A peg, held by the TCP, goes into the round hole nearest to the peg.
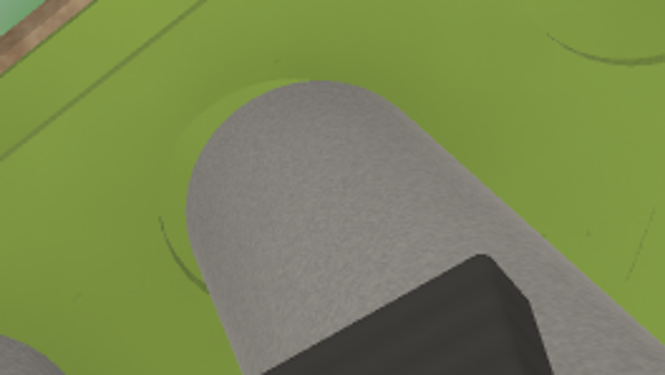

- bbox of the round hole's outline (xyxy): [159, 79, 418, 317]
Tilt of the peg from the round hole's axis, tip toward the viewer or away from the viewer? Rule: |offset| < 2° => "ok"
away
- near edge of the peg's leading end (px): [276, 100]
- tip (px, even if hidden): [309, 199]
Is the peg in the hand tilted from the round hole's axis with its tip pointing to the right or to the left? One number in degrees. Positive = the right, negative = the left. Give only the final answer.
-6.5
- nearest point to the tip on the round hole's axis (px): [291, 209]
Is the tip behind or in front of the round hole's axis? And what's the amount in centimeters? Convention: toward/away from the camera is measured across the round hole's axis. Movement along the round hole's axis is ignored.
in front, 0.1 cm
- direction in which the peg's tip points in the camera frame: [-0.11, -0.20, 0.97]
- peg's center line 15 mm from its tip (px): [342, 247]
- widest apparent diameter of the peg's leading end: 220 px
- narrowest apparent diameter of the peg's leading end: 204 px
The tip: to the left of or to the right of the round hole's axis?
right
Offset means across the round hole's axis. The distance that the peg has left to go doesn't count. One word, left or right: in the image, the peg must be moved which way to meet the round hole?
left
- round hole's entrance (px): [288, 201]
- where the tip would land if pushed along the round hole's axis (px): [306, 191]
